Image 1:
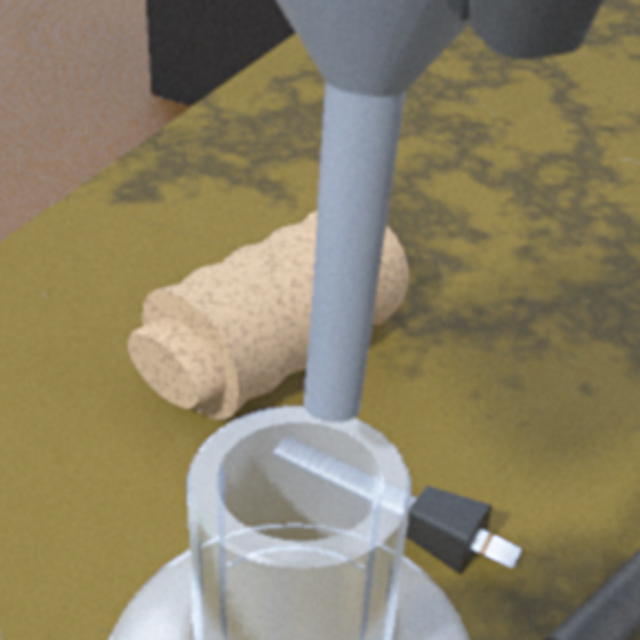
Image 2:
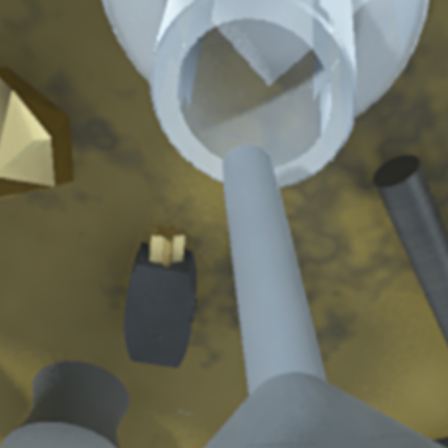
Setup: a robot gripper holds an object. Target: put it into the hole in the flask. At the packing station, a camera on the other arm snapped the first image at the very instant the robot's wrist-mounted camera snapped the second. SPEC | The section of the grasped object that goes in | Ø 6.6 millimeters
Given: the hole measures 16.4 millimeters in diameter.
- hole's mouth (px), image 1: (300, 478)
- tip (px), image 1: (332, 407)
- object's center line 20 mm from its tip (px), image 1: (353, 209)
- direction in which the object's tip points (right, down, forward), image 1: [-0.12, 0.87, 0.47]
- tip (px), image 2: (247, 167)
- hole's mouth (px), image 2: (254, 99)
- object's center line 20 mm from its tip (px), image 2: (272, 305)
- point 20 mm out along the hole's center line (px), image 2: (245, 203)
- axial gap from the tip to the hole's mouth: 9.1 mm
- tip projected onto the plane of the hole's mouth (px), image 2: (251, 122)
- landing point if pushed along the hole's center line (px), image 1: (327, 476)
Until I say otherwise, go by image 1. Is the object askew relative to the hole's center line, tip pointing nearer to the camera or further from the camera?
nearer
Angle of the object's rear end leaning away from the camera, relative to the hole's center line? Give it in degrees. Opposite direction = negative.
+10
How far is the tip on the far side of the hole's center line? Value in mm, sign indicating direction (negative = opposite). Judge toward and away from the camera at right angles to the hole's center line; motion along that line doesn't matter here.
+0.5
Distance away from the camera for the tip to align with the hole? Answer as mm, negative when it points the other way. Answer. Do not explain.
-0.5
